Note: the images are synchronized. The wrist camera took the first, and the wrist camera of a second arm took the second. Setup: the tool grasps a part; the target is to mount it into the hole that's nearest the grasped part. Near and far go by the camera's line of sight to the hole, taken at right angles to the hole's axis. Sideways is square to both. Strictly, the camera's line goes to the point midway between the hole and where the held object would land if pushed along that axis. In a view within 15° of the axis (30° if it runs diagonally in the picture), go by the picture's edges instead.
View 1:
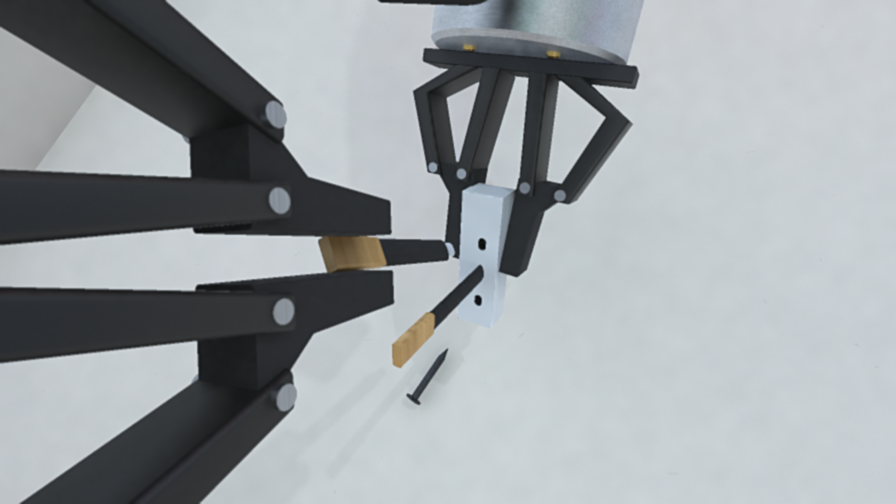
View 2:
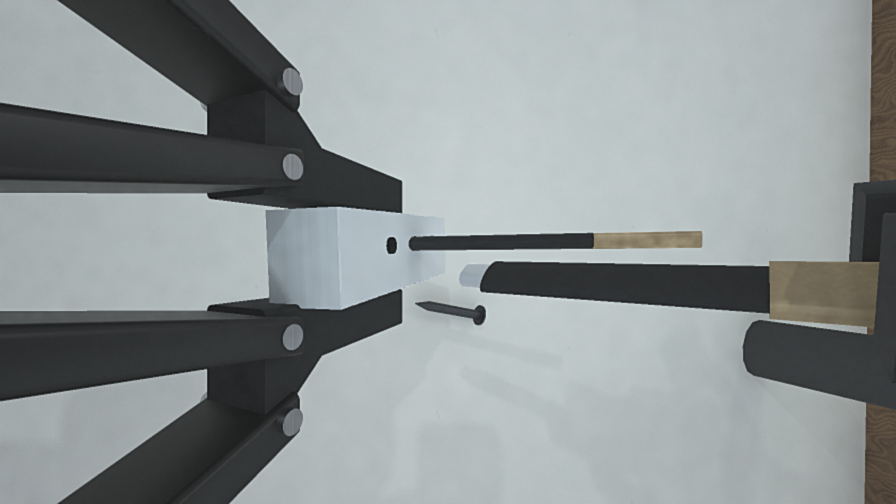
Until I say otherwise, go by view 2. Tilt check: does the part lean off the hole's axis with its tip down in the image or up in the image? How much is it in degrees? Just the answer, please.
up, 0.9 deg

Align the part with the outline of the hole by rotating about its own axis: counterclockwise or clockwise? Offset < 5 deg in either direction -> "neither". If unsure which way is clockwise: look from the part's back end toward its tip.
clockwise

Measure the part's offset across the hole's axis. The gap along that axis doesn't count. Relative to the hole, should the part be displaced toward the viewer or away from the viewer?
Away from the viewer

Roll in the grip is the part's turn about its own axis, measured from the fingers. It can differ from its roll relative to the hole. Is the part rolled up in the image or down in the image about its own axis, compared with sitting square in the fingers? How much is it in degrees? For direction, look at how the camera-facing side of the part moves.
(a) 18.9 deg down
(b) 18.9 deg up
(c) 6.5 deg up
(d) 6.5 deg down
a

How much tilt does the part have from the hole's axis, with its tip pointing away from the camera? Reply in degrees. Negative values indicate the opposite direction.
+21.0

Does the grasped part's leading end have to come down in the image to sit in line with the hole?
no

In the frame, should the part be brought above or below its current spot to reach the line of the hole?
Above

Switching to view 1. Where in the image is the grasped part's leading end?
(449, 250)

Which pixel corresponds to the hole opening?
(482, 244)

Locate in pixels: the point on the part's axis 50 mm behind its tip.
(381, 252)

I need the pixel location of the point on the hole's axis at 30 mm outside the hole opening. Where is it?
(451, 271)

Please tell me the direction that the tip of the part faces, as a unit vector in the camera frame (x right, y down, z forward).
[0.42, -0.02, 0.91]

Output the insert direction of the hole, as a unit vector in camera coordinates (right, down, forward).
[0.47, -0.37, 0.80]

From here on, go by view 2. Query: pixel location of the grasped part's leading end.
(466, 275)

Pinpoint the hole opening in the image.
(391, 245)

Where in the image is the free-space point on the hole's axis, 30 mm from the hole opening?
(518, 243)

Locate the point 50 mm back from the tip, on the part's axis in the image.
(752, 288)

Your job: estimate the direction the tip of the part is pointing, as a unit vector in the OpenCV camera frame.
[-0.79, 0.00, 0.61]

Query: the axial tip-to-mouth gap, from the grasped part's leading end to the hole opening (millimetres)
18.8 mm

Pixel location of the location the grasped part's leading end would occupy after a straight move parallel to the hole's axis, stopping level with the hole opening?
(387, 274)

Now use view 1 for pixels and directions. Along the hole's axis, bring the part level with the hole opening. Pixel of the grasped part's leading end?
(469, 235)
